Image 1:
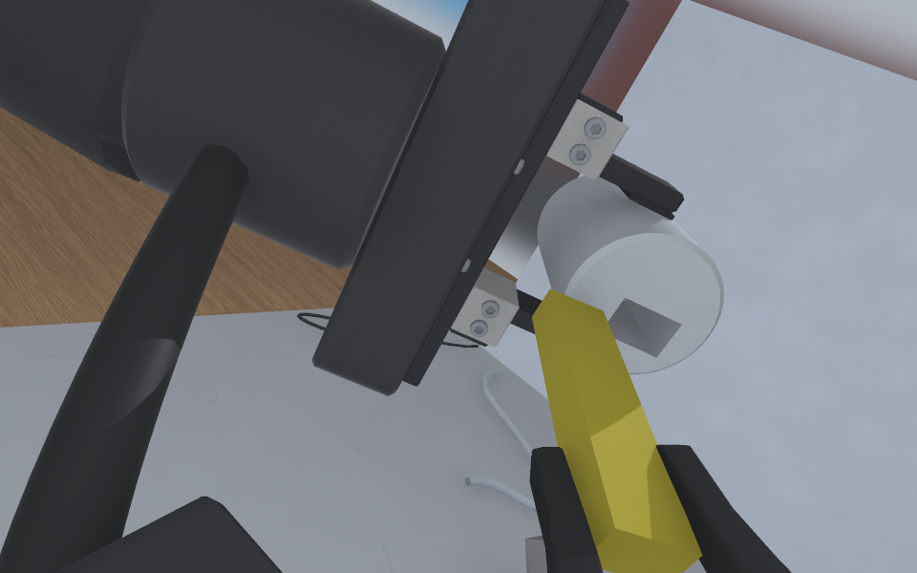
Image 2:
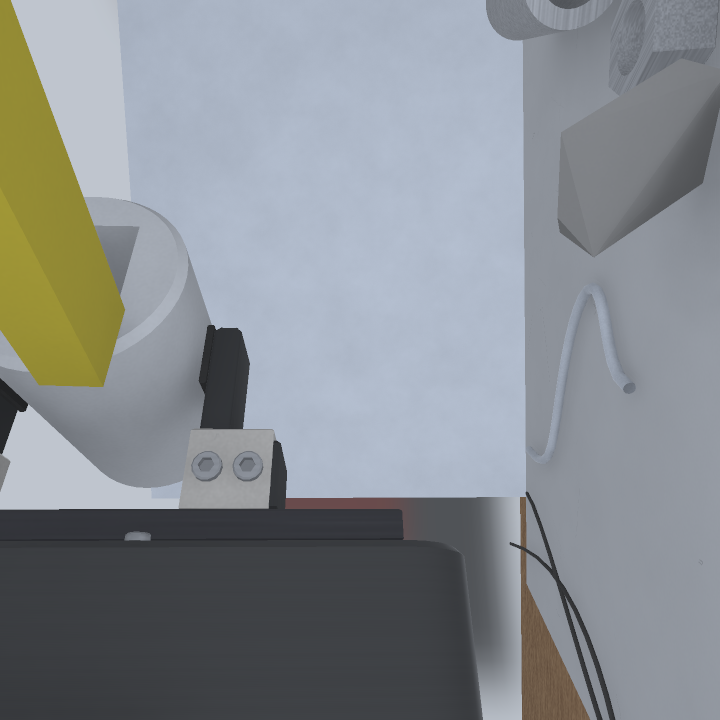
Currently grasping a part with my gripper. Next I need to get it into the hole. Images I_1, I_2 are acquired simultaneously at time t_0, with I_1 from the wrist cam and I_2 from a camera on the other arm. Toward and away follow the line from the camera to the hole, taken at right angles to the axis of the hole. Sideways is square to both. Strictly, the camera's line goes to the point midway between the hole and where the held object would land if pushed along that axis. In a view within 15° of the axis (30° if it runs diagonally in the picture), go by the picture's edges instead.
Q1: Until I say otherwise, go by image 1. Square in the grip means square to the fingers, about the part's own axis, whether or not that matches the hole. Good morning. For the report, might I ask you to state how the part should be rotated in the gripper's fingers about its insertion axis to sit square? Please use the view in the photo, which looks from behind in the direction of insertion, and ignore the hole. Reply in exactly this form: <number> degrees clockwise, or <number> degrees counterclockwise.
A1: 24 degrees counterclockwise
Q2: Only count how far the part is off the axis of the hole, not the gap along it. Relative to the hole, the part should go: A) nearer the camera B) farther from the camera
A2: B
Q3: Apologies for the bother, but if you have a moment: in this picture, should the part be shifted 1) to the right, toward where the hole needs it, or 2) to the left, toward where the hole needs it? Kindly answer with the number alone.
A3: 1
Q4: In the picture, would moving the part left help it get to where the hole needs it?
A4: No
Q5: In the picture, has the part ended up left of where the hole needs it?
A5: Yes
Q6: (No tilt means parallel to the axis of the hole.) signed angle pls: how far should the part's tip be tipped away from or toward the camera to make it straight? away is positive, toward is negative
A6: +5°
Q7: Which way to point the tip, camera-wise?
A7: Away from the camera.
